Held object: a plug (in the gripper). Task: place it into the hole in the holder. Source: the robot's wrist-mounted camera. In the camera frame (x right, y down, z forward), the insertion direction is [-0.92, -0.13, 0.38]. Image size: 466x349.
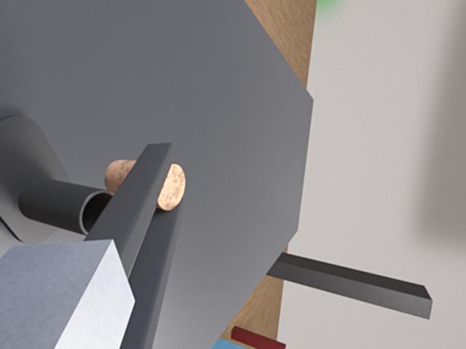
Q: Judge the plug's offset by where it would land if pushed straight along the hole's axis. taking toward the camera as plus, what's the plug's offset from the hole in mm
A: -5 mm
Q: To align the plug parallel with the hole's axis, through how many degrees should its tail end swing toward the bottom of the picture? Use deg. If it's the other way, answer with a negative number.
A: -0.7
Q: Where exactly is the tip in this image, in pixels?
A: [118, 177]
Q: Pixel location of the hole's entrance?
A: [100, 213]
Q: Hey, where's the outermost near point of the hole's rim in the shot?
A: [82, 211]
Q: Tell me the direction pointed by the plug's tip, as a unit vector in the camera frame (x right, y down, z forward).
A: [-0.91, -0.14, 0.40]
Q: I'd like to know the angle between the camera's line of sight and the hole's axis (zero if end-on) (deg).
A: 44.5°
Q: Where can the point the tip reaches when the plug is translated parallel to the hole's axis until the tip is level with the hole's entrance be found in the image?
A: [118, 177]
